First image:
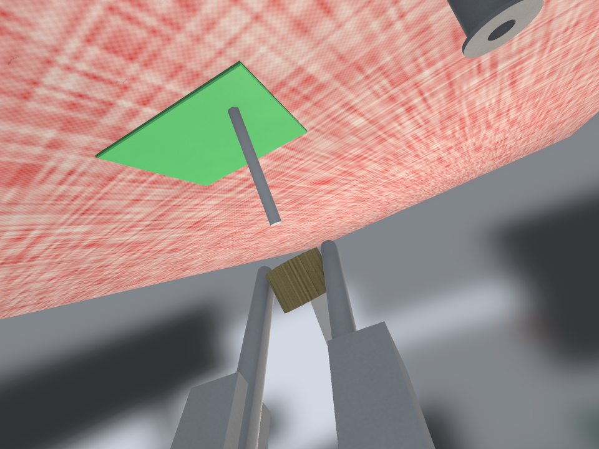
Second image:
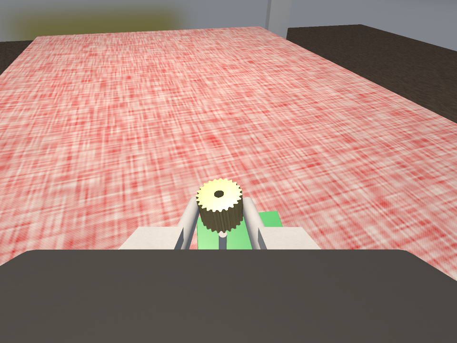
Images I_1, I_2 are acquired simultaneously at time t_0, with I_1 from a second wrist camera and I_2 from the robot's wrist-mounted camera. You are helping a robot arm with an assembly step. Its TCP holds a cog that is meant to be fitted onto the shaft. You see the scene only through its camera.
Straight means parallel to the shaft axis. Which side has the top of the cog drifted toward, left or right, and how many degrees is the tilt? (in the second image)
Left, 7°
